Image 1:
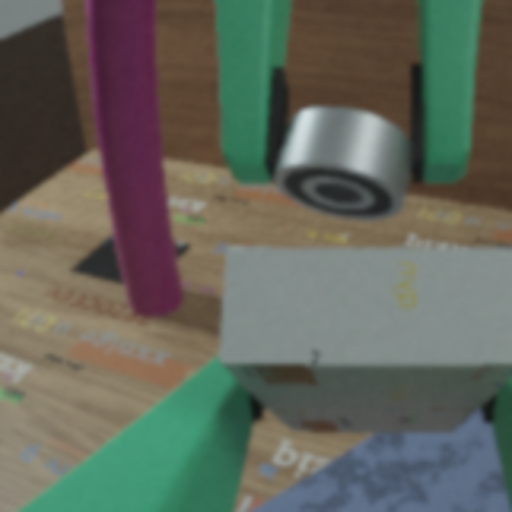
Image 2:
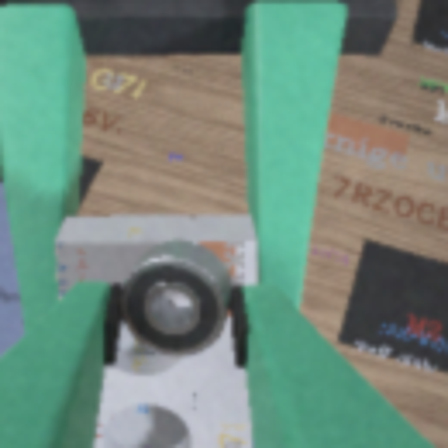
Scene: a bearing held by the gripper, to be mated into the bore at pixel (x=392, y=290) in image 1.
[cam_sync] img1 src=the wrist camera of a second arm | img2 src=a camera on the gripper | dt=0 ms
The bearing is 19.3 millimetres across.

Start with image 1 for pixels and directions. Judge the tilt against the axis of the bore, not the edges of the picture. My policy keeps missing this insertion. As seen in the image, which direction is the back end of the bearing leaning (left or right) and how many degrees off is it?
Right, 11 degrees

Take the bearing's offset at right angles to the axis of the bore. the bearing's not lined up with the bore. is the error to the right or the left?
to the left

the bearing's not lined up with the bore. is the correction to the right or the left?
to the right

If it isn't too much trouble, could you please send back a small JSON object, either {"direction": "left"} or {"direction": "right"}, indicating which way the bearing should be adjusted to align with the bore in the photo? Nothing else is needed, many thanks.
{"direction": "right"}

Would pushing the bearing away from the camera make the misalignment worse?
No

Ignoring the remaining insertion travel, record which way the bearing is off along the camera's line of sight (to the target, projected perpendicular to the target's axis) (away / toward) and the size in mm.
Toward, 14.6 mm
